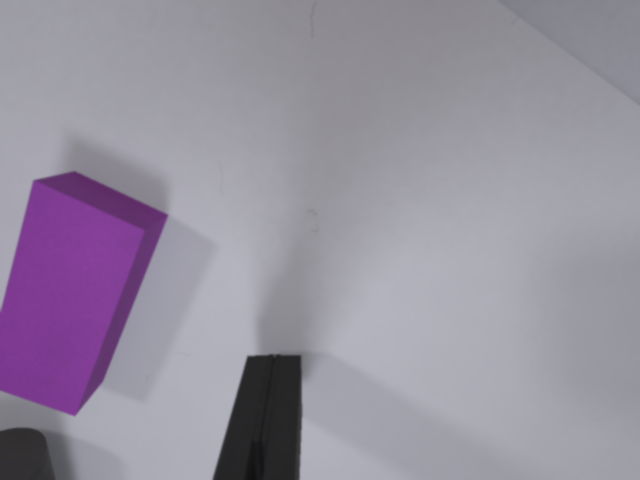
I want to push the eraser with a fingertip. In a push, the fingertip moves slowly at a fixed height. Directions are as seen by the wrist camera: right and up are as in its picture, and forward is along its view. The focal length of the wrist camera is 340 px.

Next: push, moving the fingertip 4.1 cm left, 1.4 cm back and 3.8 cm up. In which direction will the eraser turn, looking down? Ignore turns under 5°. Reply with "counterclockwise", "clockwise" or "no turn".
counterclockwise
